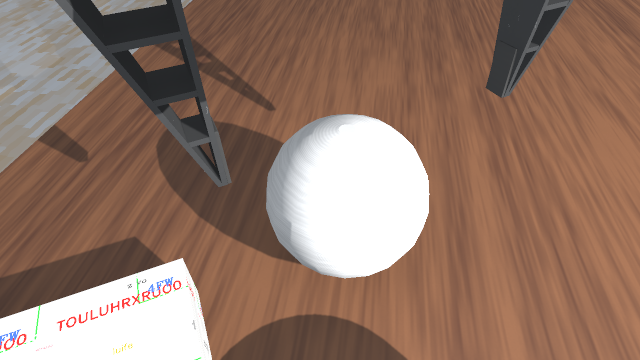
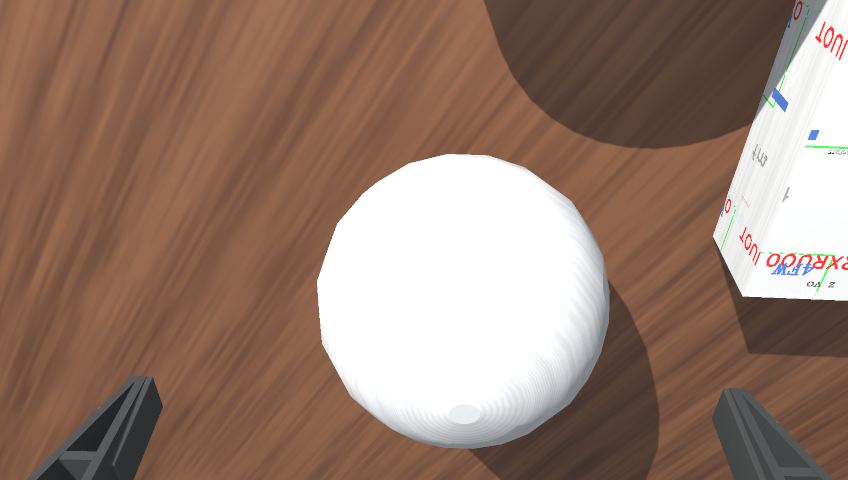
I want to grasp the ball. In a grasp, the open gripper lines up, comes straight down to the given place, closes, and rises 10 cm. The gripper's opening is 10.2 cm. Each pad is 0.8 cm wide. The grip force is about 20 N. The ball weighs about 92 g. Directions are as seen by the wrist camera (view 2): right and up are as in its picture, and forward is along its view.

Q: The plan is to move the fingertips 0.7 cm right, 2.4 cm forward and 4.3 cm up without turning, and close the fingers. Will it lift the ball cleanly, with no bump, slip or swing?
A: No

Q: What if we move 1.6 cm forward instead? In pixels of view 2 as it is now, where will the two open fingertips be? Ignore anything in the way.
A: [188, 374] and [683, 384]

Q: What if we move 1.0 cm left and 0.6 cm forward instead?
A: [117, 384] and [648, 395]

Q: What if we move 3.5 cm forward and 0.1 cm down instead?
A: [214, 364] and [653, 373]
